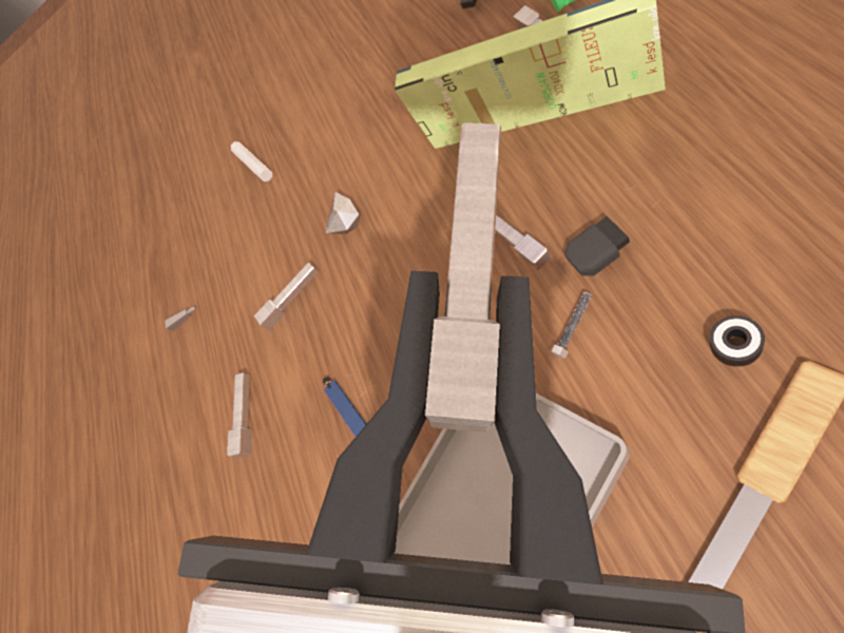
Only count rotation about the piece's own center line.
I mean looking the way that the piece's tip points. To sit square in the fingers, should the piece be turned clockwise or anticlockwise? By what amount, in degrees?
0 degrees
